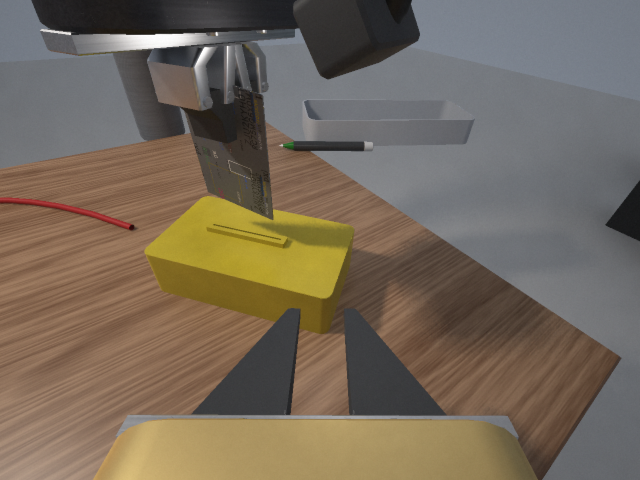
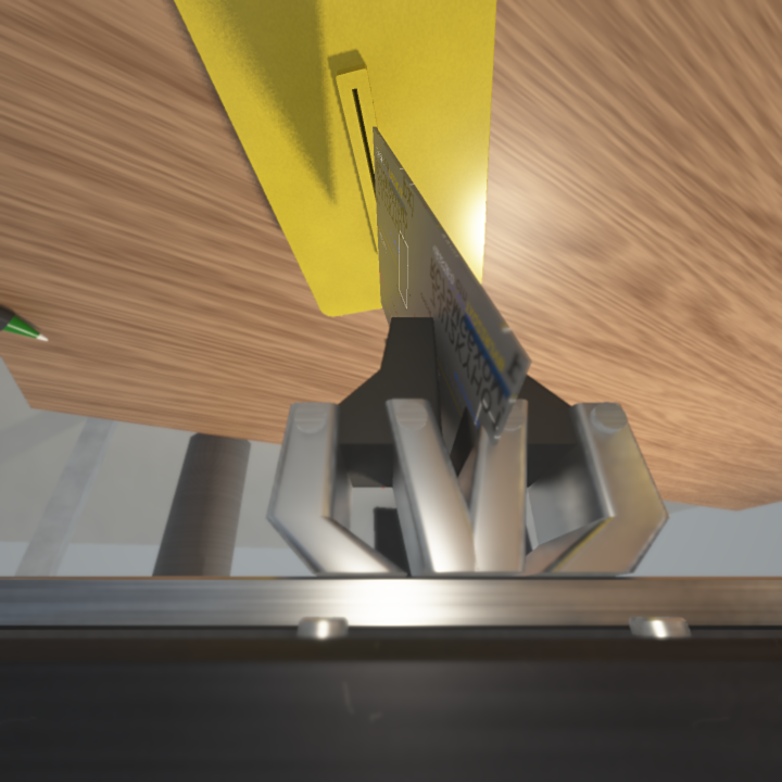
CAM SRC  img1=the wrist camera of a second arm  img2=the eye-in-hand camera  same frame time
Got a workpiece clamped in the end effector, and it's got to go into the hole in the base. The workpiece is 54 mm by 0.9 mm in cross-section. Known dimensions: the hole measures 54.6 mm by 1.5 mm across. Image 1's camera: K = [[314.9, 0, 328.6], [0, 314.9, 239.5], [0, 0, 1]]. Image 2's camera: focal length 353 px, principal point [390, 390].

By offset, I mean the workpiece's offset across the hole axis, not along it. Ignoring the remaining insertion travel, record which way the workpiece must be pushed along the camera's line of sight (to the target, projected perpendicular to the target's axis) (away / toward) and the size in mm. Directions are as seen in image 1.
Toward, 1.0 mm
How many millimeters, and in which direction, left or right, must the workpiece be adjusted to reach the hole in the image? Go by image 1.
1.6 mm, right
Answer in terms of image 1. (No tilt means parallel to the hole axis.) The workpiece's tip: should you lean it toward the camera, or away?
toward
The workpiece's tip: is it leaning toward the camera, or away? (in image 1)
away
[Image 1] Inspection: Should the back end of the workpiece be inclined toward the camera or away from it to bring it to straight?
The back end should be inclined 11° away from the camera.
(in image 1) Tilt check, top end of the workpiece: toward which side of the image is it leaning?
Left
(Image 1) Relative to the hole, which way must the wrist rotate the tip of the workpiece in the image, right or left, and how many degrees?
Left, 2 degrees
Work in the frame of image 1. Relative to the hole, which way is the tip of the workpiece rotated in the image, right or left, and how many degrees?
Right, 2 degrees
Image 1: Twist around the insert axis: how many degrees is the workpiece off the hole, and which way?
10°, clockwise
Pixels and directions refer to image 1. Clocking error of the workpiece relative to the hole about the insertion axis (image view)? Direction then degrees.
CW 10 deg
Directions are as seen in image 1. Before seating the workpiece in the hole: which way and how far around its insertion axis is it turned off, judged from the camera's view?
clockwise 10°
